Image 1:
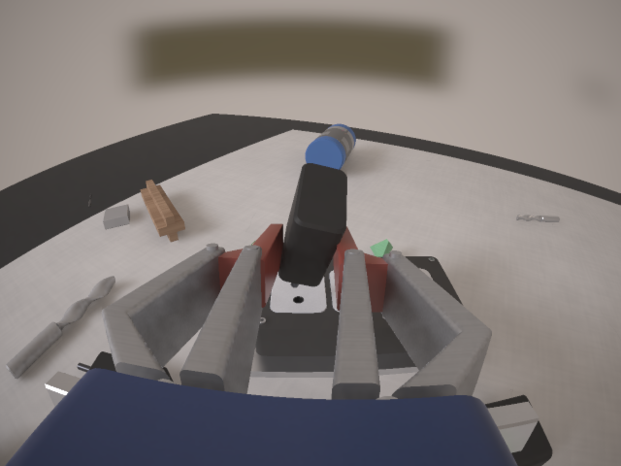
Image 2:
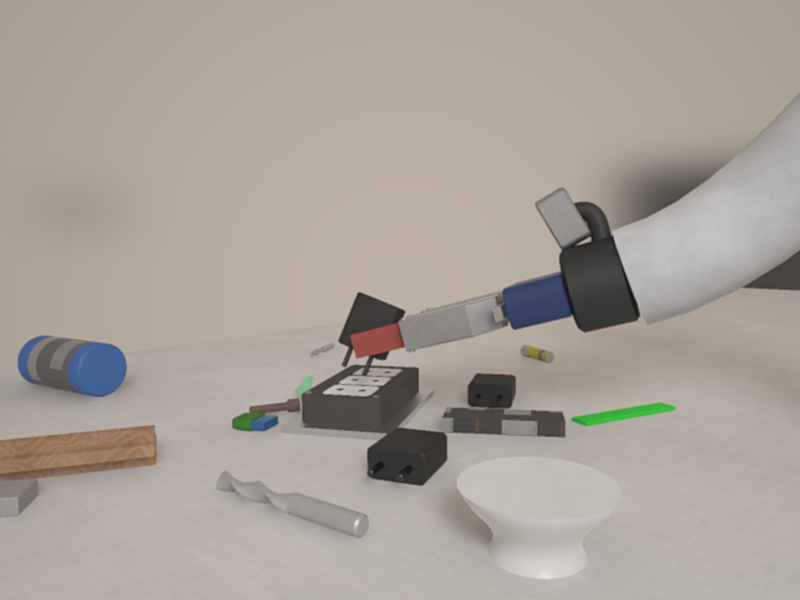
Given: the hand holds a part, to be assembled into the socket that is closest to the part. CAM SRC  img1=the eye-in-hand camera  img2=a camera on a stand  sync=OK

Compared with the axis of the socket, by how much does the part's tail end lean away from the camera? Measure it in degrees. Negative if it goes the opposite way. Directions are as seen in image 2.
4

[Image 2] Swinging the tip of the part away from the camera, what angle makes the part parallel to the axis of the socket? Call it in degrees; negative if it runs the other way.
4

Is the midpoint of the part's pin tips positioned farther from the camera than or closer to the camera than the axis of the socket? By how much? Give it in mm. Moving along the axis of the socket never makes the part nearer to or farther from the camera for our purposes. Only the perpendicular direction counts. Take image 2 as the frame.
2.0 mm closer

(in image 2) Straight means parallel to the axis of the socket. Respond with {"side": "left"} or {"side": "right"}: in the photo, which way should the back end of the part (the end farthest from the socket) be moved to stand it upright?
{"side": "left"}

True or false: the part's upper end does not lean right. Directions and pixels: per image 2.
false

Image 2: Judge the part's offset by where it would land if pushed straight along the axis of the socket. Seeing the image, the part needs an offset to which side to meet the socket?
The left

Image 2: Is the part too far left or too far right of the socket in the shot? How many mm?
Right, 2.3 mm

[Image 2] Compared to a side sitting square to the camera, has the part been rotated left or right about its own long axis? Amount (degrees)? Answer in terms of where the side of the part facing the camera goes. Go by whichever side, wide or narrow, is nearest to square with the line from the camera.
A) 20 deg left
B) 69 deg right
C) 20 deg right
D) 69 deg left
A

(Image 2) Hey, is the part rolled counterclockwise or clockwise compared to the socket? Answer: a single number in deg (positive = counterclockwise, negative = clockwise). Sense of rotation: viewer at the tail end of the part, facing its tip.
-4
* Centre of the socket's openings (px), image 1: (298, 289)
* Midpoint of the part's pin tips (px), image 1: (296, 270)
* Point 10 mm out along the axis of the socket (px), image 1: (298, 275)
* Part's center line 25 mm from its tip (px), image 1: (305, 244)
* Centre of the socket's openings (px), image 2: (351, 390)
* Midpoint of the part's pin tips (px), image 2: (353, 371)
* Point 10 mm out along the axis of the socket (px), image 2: (351, 377)
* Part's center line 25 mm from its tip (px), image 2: (365, 342)
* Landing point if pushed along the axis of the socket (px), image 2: (354, 390)
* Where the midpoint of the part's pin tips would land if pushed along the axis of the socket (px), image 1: (296, 292)

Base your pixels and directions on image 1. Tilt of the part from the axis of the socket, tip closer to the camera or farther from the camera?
Farther

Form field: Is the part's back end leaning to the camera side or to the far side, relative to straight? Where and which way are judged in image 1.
The back end leans 21° to the camera side.

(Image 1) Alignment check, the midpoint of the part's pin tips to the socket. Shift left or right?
Right

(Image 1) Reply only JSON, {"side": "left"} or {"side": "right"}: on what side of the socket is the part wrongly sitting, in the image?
{"side": "left"}
